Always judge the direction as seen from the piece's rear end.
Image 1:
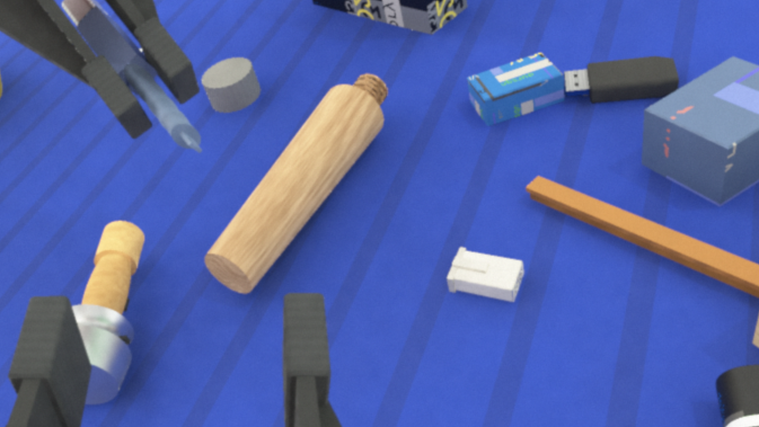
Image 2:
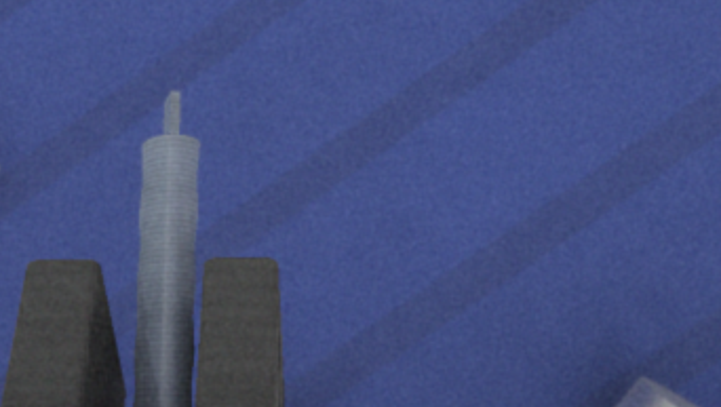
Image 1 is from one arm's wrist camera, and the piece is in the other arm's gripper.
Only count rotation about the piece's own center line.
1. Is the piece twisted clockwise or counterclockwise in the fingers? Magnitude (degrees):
clockwise, 14.3°
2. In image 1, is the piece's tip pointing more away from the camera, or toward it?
toward
